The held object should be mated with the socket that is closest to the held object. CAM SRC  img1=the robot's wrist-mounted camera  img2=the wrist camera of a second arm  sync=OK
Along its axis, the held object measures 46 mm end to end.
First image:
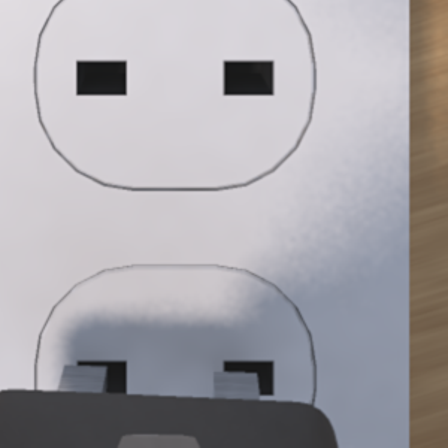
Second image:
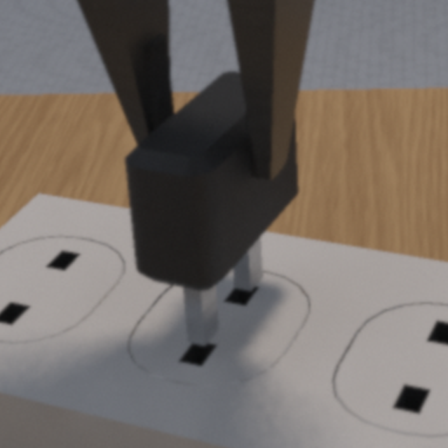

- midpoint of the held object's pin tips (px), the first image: (159, 380)
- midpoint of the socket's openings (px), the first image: (175, 378)
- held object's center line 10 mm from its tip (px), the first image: (156, 421)
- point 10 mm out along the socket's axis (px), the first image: (176, 417)
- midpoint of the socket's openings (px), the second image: (220, 322)
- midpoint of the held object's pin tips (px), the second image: (226, 310)
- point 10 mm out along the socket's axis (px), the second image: (216, 283)
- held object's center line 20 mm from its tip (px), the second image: (221, 227)
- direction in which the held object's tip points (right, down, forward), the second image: [0.06, 0.90, 0.42]
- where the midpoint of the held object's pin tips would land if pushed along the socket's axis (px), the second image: (227, 317)
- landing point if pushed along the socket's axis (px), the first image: (159, 374)

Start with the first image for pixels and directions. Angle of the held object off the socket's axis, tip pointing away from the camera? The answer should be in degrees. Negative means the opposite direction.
0

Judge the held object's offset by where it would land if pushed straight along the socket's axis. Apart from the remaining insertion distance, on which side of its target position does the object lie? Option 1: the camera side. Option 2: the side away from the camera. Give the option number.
1

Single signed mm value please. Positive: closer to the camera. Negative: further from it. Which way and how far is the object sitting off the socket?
0.6

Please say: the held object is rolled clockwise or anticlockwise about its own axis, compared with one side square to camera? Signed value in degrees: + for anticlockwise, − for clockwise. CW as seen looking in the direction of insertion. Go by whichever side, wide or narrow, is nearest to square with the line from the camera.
3

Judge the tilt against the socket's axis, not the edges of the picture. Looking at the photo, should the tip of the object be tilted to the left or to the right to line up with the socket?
To the left.

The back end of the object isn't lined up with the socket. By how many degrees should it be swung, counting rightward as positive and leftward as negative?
+2°

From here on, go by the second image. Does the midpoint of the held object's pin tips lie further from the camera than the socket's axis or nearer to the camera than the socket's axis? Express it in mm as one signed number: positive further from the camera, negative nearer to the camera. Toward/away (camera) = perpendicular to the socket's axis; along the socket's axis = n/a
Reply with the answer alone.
1.8
